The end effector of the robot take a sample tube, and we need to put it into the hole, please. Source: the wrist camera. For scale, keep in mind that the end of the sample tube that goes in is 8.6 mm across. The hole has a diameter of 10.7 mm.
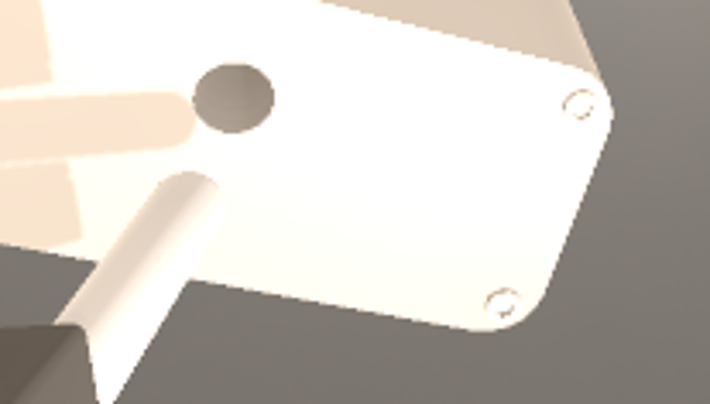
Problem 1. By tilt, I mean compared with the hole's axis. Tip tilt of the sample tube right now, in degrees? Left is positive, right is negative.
-12.0°
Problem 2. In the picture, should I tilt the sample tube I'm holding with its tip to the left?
Yes
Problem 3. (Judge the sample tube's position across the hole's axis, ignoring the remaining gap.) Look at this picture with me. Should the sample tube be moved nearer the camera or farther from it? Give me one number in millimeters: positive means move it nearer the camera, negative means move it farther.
+1 mm
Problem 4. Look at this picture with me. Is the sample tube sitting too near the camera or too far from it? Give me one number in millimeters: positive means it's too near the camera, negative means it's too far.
-1 mm
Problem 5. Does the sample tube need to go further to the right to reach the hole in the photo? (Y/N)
Y
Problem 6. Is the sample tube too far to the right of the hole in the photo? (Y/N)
N
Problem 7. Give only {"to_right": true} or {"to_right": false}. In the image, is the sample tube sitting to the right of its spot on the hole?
{"to_right": false}
